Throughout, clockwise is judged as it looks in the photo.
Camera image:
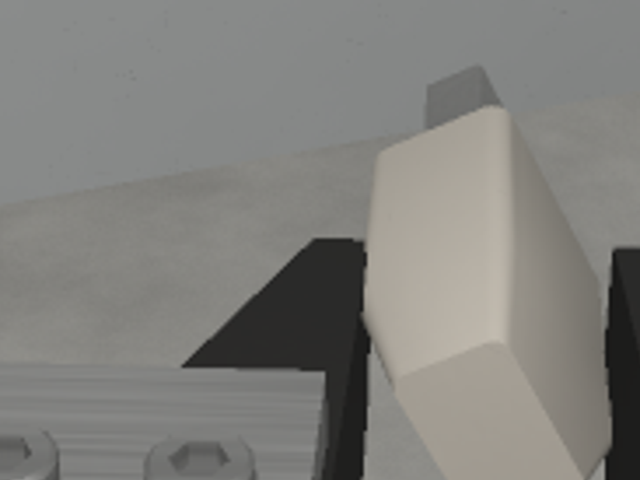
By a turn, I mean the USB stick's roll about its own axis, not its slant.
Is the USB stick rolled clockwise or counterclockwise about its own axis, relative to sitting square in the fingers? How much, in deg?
27° counterclockwise
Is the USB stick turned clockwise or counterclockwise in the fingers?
counterclockwise
